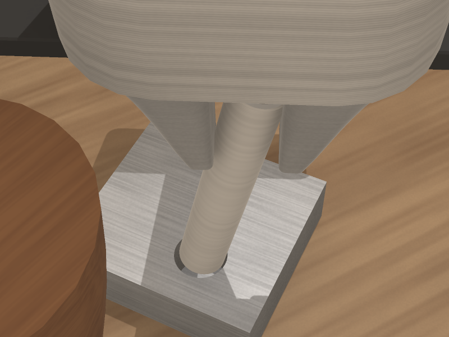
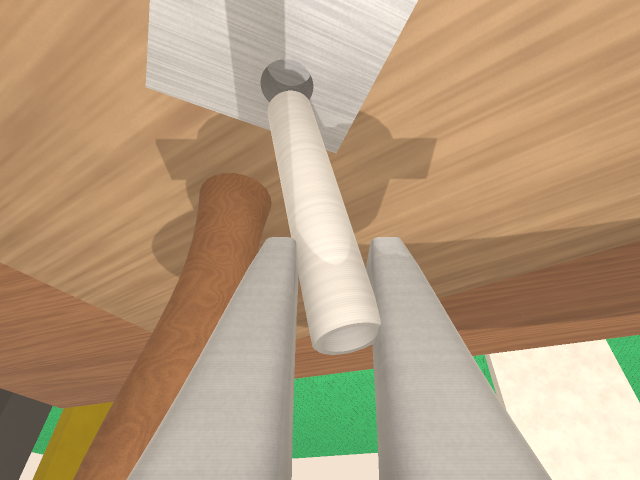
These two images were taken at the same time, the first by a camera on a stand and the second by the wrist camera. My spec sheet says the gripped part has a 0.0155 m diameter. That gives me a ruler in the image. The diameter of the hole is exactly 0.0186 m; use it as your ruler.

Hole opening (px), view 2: (287, 86)
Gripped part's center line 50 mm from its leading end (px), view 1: (232, 167)
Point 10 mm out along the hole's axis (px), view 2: (285, 100)
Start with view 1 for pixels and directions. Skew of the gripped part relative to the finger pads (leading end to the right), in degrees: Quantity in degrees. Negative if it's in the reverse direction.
-12
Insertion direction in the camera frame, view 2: [0.00, -0.75, 0.66]
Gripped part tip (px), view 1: (202, 253)
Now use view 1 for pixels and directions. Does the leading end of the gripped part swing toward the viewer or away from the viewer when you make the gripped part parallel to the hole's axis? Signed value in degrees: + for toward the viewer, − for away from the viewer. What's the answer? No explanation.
3
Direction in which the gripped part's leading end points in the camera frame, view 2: [-0.20, -0.76, 0.62]
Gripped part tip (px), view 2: (289, 111)
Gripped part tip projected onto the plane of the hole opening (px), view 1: (202, 267)
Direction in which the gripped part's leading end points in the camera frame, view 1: [-0.19, 0.58, 0.79]
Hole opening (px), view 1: (200, 254)
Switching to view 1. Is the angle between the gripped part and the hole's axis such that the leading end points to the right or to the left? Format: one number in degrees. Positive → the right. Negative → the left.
-11
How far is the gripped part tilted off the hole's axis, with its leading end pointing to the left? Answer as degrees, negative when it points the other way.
11
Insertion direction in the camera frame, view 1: [0.01, 0.62, 0.78]
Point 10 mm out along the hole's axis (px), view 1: (199, 238)
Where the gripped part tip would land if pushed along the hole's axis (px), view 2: (291, 99)
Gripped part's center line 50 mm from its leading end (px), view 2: (317, 216)
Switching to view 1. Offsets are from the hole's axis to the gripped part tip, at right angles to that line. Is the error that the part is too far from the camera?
No
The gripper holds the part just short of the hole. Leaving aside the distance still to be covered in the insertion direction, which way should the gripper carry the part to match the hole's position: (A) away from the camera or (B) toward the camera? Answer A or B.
A
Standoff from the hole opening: 8.5 mm
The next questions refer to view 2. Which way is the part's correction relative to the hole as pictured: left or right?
Left
